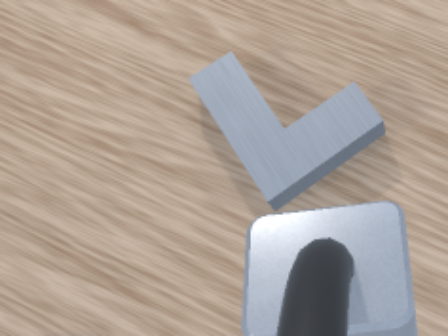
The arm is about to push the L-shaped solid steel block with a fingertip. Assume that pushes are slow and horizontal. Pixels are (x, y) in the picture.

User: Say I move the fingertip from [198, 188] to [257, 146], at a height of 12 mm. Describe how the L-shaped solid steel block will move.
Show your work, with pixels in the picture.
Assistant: In the picture, it goes mostly right.
The center of mass is at [281, 130].
The push's line passes through the center of mass.
Pushing right, through the center of mass, slides it with almost no turn.
Answer: It slides along with almost no turn.
